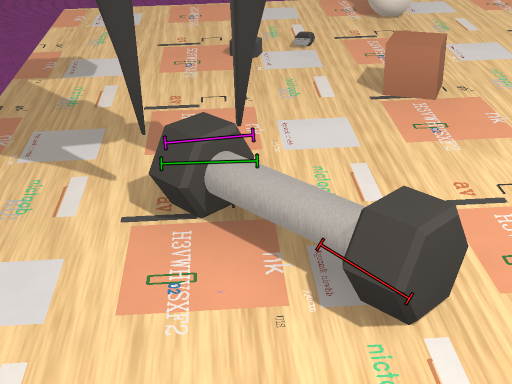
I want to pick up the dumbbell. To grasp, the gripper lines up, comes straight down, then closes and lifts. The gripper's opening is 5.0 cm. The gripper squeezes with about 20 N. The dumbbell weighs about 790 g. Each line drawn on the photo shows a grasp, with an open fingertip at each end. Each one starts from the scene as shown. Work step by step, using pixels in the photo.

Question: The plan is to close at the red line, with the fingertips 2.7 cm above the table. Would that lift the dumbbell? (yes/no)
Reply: Open fingertips: (320, 244) and (409, 298)
Way in: clear.
The fingers overlap it by 0.2 cm from their tips.
They only catch its edge, so the first finger pushes it aside.
Answer: no

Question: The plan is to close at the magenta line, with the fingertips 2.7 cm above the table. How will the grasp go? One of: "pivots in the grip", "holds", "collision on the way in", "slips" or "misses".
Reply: Open fingertips: (165, 142) and (253, 134)
Way in: clear.
The fingers overlap it by 0.8 cm from their tips.
They meet a corner or a slope.
That's too steep for friction to hold.
Answer: slips
